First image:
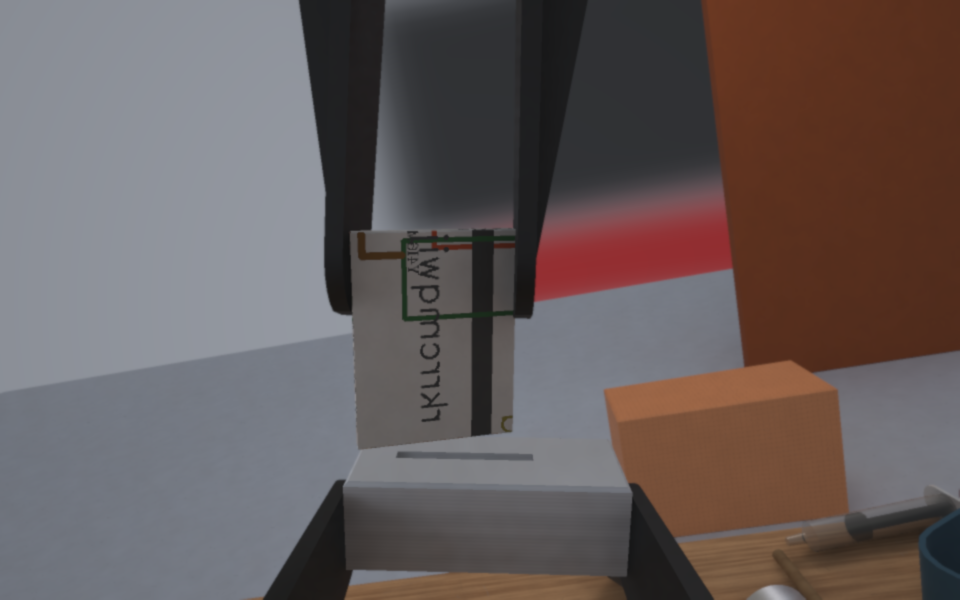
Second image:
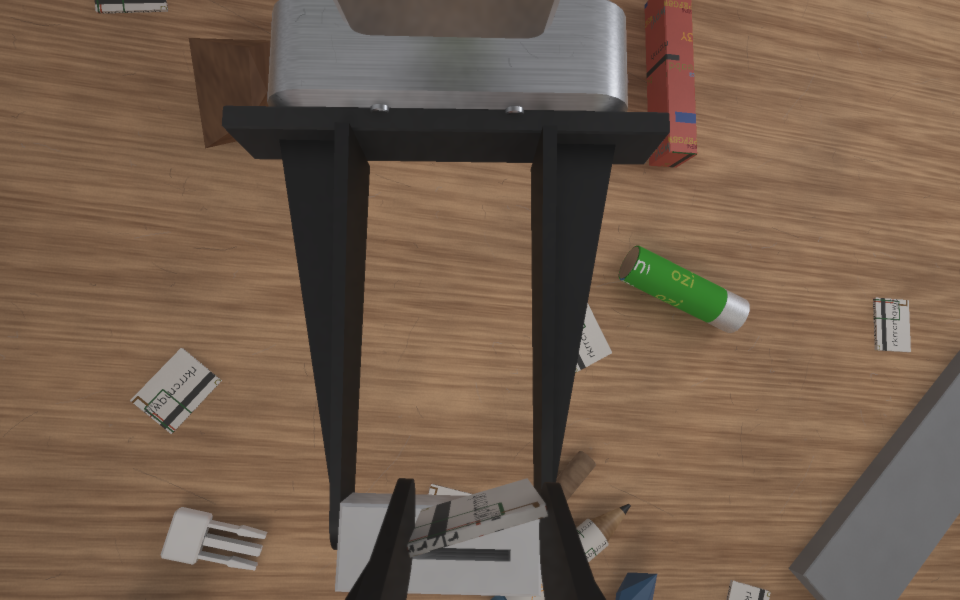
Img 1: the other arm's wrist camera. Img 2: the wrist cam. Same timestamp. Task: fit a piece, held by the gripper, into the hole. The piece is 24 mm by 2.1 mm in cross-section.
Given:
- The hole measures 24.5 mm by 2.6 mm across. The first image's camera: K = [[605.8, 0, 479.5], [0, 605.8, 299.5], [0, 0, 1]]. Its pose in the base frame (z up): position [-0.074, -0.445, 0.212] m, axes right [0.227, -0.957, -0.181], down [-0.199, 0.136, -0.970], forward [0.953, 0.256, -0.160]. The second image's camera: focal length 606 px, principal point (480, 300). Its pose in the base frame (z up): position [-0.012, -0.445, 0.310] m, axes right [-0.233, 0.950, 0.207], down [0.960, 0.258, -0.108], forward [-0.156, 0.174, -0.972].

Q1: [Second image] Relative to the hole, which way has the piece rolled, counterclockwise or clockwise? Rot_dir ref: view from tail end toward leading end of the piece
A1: counterclockwise
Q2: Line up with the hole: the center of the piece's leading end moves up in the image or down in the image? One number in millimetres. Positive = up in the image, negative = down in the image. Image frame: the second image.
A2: -13.9
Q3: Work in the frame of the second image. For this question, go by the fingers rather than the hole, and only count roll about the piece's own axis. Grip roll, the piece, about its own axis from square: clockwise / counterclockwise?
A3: counterclockwise
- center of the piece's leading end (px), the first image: (436, 438)
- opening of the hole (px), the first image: (464, 455)
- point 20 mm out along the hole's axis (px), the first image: (465, 348)
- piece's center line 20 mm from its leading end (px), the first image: (435, 311)
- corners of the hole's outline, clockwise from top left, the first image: (397, 451), (532, 454), (533, 460), (395, 457)
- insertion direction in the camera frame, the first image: [-0.01, 0.98, 0.21]
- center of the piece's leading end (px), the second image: (475, 498)
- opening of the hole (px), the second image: (457, 554)
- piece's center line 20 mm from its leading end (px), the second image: (477, 516)
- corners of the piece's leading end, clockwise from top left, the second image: (421, 509), (527, 478), (529, 487), (423, 519)
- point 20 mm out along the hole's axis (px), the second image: (455, 580)
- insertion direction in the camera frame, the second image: [-0.02, 0.16, 0.99]
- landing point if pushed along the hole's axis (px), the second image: (475, 491)
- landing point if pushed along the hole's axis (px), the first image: (436, 496)
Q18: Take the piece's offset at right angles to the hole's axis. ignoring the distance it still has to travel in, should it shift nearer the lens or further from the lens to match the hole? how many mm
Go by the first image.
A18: further from the lens, 13.8 mm
